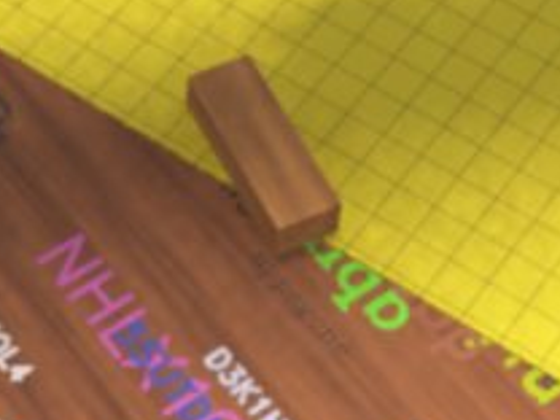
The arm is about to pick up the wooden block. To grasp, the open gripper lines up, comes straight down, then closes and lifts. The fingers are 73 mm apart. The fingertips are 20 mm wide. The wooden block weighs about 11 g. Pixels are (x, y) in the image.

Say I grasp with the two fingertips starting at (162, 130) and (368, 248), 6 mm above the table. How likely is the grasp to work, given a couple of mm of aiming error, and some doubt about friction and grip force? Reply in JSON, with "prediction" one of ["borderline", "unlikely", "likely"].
{"prediction": "likely"}
